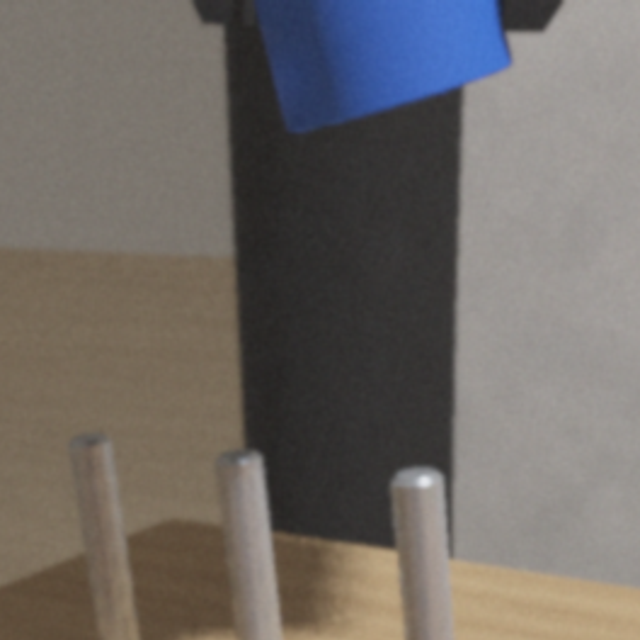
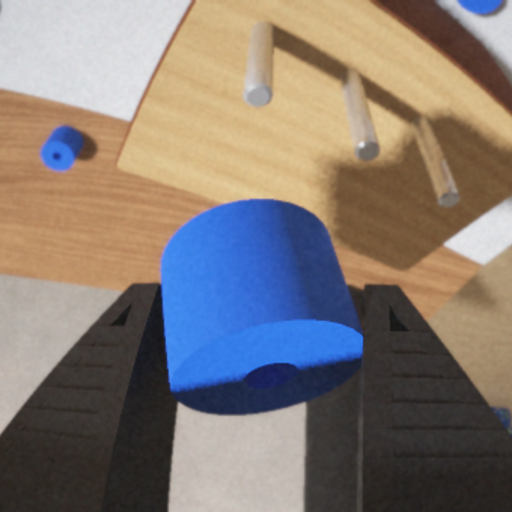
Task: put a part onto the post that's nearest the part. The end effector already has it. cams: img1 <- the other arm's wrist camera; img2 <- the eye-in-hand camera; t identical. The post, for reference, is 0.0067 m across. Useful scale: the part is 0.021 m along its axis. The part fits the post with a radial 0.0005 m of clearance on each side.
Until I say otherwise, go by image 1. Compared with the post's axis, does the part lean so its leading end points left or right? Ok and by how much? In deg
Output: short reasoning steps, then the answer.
Leading end at (399, 98)
10 mm back along its center line: (379, 11)
If it were straight, that would be at (392, 9)
The difference has a component of 13.5 px left
At about 8.5 px/mm, that's 13.5 / 8.5 = 1.6 mm
Its back end leans asin(1.6 / 10) = 9° that way, so its leading end points right
Final answer: right, 9°
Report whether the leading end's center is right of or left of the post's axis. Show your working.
Leading end at (399, 98), post at (416, 473)
Gap along the axis ≈ 45.8 mm
Pushed straight on, it lands at (427, 467)
Its miss has a component of 11.7 px right
Scale that way ≈ 7.7 px/mm
Offset = 11.7 / 7.7 = 1.5 mm
Final answer: right
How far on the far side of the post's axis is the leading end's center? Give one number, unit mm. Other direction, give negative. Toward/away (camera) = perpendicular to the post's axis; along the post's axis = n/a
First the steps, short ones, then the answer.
Image 1: leading end at (399, 98), post at (416, 473)
Image 2: leading end at (246, 261), post at (258, 97)
Let g be the gap along the axis, d the offset away from image 1's camera, and s the offset to the right in image 1
s ≈ 1.5 mm
In image 1 it looks 44.9 mm out along the axis: 0.97 g + 0.26 d = 44.9
In image 2 it looks 26.1 mm out along the axis: 0.52 g + 0.84 d + 0.15 s = 26.1
Solving: g = 45.6 mm, d = 2.6 mm
Final answer: 2.6
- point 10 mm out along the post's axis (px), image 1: (410, 397)
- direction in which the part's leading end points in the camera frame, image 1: [0.28, 0.89, 0.36]
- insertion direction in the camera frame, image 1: [0.12, 0.92, 0.38]
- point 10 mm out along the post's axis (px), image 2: (256, 121)
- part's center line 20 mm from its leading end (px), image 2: (270, 371)
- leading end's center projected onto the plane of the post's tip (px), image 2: (252, 107)
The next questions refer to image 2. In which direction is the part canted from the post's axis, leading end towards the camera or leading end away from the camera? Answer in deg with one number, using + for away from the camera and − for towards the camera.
2
